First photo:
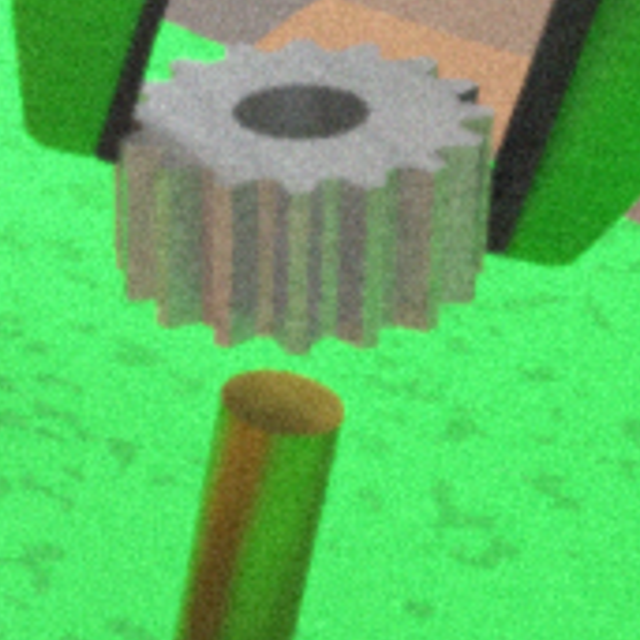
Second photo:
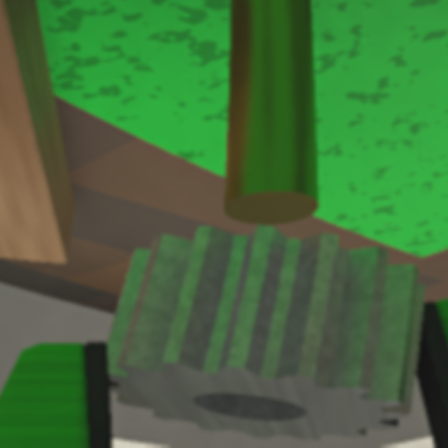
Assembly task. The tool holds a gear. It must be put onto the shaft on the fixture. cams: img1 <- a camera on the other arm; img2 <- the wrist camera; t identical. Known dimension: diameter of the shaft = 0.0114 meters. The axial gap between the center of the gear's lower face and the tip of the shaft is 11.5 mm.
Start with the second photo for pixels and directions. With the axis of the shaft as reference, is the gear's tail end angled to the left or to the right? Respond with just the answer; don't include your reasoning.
left
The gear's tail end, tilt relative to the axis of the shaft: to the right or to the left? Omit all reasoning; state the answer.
left
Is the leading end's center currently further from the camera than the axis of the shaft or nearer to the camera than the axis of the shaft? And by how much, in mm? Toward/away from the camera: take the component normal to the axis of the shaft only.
nearer, 5 mm
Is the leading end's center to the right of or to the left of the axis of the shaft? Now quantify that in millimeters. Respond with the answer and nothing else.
right, 1 mm
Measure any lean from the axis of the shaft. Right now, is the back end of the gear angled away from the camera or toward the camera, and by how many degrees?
Toward the camera, 4 degrees
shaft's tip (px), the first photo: (282, 402)
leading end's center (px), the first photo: (297, 266)
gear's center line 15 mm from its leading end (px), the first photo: (300, 114)
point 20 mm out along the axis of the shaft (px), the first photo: (322, 208)
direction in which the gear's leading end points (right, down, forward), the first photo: [0.08, 0.85, 0.51]
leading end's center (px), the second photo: (276, 283)
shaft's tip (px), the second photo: (271, 208)
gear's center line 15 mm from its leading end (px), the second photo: (250, 405)
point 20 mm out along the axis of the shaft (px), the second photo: (266, 362)
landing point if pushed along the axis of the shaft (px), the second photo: (277, 194)
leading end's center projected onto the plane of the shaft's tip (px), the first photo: (275, 374)
